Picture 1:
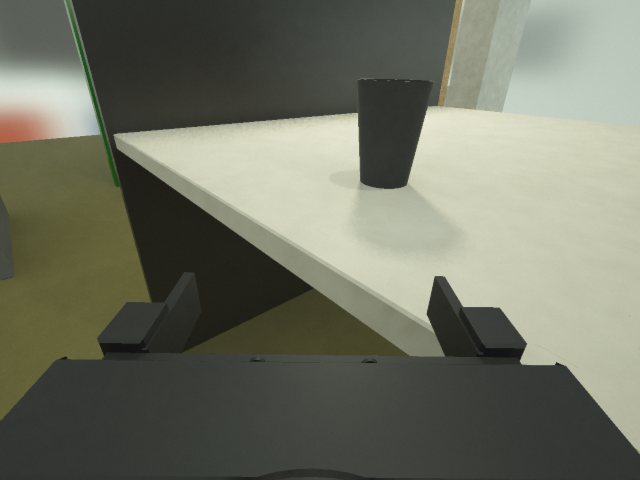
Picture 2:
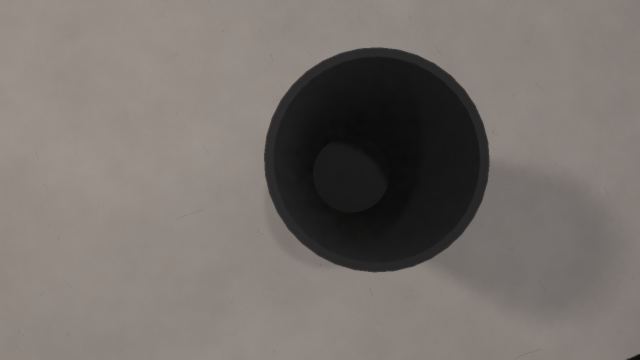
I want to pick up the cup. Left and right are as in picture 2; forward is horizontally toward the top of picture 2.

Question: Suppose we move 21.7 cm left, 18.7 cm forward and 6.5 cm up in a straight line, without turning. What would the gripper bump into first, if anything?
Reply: The cup
